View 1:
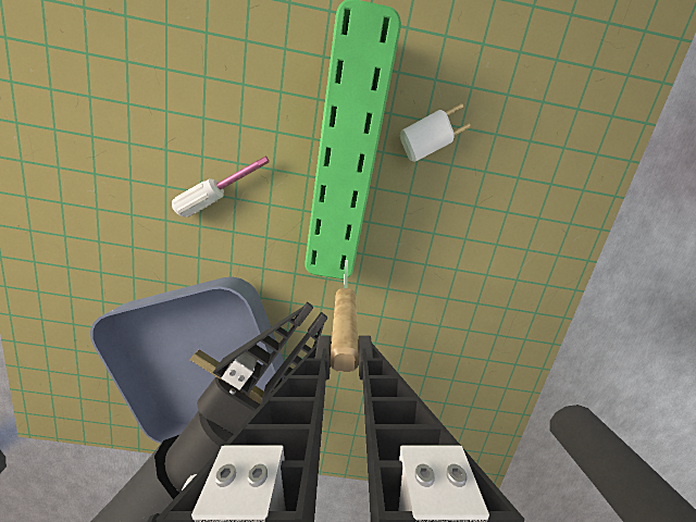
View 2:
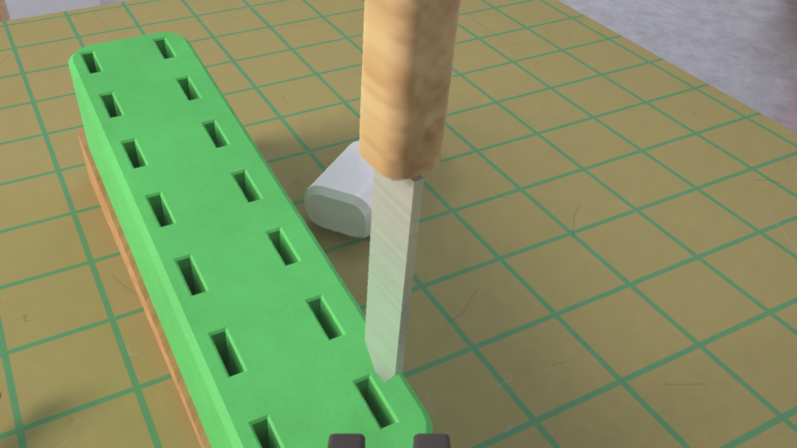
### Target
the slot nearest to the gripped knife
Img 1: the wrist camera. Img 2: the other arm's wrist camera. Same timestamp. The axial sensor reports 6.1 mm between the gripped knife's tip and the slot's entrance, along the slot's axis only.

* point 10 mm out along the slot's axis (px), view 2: (377,377)
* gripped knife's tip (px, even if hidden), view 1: (346,263)
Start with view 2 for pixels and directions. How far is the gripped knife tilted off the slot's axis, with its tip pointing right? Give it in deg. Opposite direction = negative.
1
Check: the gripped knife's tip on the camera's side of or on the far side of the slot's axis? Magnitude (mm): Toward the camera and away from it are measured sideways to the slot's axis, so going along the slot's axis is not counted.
far side, 3 mm
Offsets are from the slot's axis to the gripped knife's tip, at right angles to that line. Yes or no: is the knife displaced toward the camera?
No
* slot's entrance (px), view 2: (375,401)
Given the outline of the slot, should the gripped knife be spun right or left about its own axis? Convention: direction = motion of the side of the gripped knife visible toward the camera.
left
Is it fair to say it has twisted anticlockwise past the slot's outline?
Yes
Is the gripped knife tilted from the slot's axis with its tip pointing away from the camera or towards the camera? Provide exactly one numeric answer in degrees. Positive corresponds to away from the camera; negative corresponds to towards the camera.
-2
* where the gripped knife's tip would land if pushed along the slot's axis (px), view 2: (380,389)
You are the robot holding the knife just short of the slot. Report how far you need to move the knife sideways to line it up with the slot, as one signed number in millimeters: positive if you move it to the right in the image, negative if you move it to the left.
-1 mm
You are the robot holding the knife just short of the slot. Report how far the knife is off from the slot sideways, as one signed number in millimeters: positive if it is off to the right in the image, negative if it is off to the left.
+1 mm
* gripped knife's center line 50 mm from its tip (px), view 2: (394,225)
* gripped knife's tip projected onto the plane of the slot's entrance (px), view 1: (346,260)
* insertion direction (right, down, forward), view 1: [0.01, -0.37, 0.93]
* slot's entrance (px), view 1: (343,262)
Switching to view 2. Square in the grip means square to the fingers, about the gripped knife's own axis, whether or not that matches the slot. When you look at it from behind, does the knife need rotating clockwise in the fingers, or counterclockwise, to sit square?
counterclockwise
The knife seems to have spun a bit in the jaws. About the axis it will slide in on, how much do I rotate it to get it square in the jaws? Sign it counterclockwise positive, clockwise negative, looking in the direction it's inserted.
3°
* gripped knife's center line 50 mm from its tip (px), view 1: (345,286)
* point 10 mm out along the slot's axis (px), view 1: (342,266)
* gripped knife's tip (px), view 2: (381,375)
